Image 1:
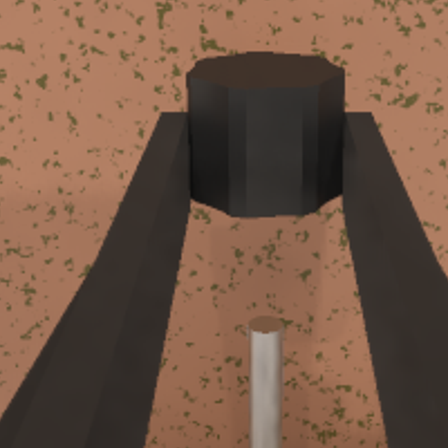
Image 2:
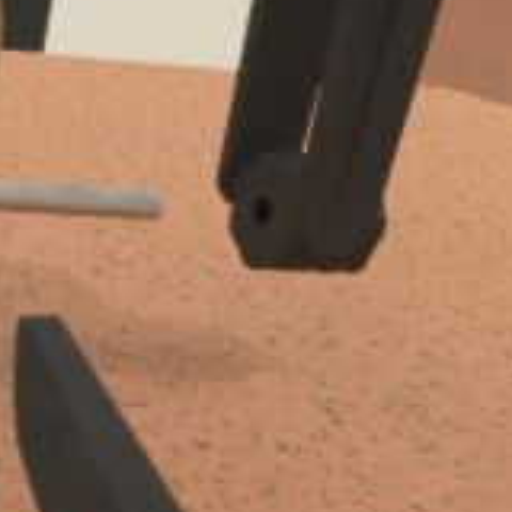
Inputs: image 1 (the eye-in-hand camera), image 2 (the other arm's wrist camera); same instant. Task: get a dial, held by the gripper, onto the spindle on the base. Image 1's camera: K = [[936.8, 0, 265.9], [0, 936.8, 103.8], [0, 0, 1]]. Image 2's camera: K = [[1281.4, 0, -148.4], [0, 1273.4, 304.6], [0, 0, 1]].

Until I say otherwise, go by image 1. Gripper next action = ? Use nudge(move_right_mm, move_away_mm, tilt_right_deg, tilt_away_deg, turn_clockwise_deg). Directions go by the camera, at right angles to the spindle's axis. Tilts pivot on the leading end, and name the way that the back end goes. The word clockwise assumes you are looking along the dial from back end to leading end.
nudge(0.0, 0.0, 0, 0, 0)
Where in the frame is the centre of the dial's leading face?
(265, 190)
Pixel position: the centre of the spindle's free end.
(265, 324)
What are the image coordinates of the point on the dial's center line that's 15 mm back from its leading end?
(265, 101)
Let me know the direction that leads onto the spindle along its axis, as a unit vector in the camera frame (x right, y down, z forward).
[0.00, 0.96, 0.28]
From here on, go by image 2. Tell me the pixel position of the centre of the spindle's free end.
(155, 205)
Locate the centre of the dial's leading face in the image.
(262, 211)
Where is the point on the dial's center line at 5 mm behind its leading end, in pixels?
(283, 213)
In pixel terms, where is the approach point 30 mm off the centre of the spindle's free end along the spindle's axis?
(286, 213)
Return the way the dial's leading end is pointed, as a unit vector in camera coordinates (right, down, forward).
[-0.96, -0.03, -0.28]
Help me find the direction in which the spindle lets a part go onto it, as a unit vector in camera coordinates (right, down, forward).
[-0.96, -0.03, -0.28]
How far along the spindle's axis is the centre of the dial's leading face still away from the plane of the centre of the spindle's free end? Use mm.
24 mm
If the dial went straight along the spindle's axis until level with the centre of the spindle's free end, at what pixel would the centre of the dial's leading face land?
(155, 205)
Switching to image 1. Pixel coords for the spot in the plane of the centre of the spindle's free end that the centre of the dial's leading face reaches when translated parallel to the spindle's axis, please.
(265, 324)
